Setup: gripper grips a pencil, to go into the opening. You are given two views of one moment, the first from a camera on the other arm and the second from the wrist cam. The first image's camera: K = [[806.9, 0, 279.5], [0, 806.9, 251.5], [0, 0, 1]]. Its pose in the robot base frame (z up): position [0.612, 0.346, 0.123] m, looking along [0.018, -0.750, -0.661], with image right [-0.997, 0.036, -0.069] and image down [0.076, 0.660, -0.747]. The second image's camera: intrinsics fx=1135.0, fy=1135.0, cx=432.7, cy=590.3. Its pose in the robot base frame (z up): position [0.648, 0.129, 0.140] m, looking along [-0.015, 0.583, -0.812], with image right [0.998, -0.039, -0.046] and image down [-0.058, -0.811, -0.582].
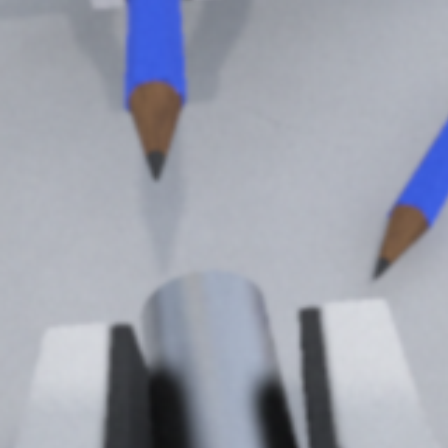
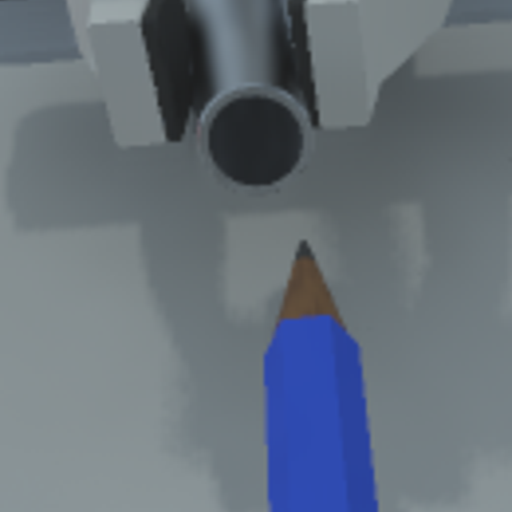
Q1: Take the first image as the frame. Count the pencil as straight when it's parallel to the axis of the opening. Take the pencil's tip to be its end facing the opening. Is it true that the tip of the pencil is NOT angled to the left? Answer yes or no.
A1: no
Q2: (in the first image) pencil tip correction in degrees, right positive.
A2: 4.2
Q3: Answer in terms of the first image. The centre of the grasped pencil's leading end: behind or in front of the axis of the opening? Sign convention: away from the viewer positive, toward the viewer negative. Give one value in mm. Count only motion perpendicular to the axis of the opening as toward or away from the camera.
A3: 0
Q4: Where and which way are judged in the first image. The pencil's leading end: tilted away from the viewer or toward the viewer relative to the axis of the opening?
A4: Toward
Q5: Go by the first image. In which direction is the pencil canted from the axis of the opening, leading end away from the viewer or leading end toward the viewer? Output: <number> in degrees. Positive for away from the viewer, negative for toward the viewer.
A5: -2.5
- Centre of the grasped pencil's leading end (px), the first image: (156, 178)
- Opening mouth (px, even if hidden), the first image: (203, 310)
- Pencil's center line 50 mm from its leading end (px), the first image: (154, 20)
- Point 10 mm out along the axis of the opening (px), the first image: (194, 255)
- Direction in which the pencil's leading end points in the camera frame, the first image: [0.12, 0.69, -0.72]
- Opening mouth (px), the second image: (255, 142)
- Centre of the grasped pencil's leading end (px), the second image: (303, 244)
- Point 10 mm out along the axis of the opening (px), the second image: (261, 177)
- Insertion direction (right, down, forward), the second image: [-0.18, -0.73, 0.65]
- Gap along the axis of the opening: 27 mm
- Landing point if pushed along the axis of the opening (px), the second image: (282, 138)
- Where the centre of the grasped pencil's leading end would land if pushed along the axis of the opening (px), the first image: (174, 316)
